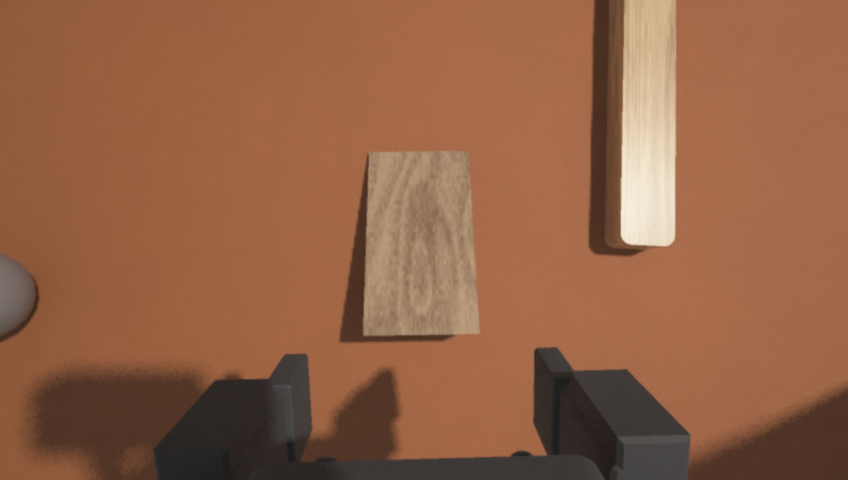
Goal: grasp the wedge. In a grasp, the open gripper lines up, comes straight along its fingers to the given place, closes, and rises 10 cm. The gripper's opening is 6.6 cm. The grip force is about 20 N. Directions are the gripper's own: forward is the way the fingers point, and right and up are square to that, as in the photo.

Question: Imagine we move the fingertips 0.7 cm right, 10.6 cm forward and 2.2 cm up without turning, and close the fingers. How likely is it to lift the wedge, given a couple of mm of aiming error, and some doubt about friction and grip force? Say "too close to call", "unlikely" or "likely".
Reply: too close to call

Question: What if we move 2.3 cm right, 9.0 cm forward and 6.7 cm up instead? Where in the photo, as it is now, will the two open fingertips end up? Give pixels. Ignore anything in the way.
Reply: (394, 158) and (541, 155)

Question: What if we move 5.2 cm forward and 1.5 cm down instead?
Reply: (338, 367) and (504, 363)
